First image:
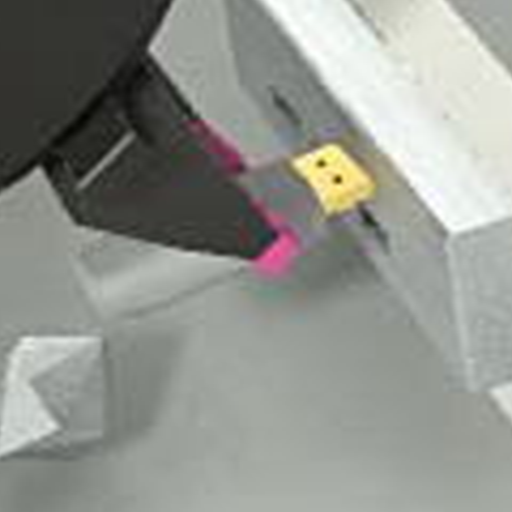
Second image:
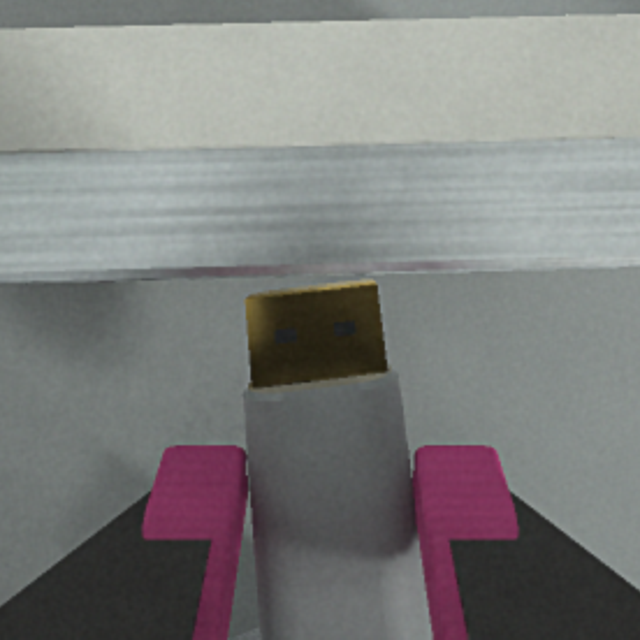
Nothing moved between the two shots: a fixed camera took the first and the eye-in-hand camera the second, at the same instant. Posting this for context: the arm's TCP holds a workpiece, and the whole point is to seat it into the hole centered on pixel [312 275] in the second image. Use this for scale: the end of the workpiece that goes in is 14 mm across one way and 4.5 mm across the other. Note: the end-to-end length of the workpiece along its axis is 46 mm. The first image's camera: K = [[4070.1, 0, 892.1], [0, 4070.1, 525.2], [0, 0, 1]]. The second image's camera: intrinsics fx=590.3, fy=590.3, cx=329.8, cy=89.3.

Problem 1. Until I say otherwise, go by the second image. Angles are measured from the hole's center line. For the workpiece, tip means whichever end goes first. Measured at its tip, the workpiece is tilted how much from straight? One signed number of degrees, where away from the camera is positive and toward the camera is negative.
-4.7°
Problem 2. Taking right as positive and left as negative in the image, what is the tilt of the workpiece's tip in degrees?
-5.1°
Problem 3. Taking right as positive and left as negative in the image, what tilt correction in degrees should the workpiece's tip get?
5.1°
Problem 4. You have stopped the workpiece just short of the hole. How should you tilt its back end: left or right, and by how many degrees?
Left, 5.1°
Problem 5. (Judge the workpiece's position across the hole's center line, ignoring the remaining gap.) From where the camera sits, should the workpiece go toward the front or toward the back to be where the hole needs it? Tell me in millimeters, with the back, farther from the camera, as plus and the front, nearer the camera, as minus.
+11.0 mm
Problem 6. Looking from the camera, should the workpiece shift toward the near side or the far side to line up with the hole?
Far side
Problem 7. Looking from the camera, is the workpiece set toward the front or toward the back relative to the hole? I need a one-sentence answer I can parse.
It is set toward the front.
